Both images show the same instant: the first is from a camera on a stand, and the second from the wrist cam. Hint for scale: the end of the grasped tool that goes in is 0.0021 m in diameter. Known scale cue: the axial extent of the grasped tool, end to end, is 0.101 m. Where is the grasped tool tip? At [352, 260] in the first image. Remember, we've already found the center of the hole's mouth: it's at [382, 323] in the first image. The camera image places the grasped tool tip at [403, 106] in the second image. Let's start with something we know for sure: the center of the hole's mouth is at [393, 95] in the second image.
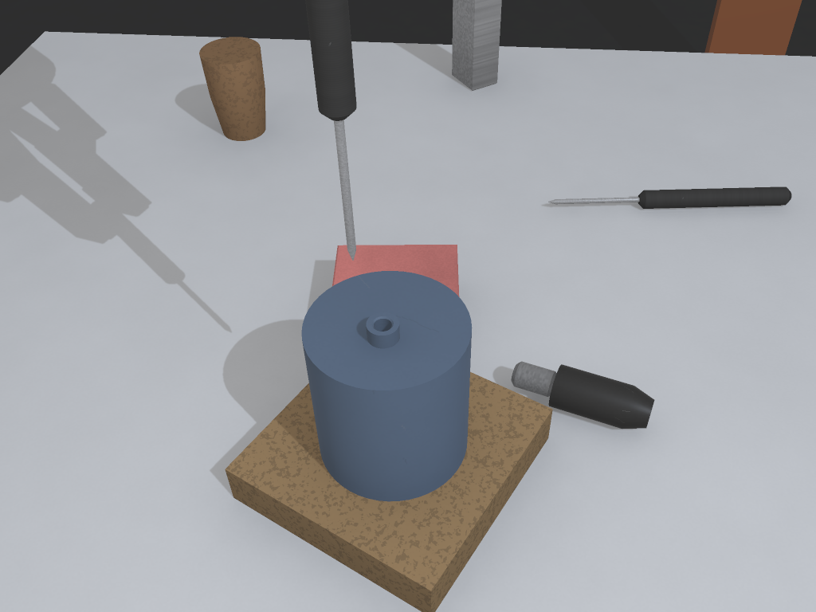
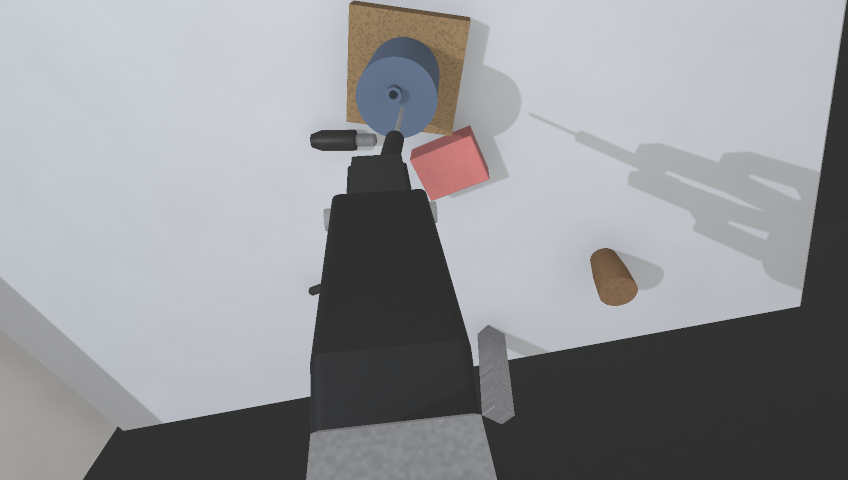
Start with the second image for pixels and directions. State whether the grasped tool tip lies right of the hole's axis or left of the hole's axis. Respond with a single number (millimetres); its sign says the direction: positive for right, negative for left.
6.2
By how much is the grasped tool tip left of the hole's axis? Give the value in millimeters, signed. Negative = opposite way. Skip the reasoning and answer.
-6.2
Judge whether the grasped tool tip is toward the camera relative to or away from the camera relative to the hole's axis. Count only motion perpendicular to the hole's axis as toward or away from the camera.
toward
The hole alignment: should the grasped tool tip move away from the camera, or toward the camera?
away
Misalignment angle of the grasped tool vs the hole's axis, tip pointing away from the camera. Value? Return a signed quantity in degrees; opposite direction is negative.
0.3
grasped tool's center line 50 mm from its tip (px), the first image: [332, 60]
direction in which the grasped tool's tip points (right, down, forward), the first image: [0.03, 0.73, 0.69]
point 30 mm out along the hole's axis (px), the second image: [386, 115]
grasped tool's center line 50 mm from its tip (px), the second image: [392, 149]
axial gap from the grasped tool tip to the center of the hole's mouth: 18.7 mm
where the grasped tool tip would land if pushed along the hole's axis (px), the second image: [406, 94]
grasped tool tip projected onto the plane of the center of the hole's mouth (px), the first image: [358, 317]
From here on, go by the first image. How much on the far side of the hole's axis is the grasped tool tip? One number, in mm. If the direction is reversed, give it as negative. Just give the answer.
3.0
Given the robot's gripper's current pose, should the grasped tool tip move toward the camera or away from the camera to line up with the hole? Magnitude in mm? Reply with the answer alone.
toward, 3.0 mm
